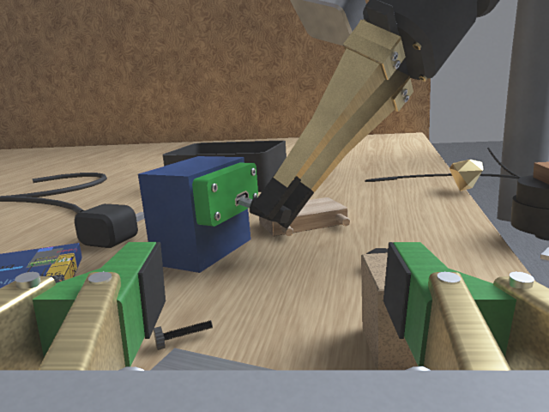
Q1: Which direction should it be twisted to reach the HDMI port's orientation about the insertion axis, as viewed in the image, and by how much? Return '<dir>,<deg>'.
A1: counterclockwise,18

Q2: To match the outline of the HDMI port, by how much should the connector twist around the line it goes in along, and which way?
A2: Anticlockwise, 18°.

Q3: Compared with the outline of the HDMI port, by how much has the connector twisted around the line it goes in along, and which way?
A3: Clockwise, 18°.

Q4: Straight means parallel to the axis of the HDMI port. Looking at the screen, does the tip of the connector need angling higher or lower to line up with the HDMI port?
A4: Lower

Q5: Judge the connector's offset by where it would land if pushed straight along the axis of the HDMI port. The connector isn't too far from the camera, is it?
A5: No, it isn't.

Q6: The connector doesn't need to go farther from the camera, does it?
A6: Yes, it does.

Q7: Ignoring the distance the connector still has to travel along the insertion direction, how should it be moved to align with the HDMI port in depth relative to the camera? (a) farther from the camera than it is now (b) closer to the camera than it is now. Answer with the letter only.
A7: a

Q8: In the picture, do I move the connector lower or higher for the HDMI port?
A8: Move it higher in the picture.

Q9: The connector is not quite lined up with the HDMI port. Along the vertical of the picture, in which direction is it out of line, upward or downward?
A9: Downward

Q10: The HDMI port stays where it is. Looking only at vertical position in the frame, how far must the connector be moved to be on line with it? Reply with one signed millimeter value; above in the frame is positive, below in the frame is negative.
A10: +1.9 mm

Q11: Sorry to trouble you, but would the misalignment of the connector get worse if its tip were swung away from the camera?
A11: No
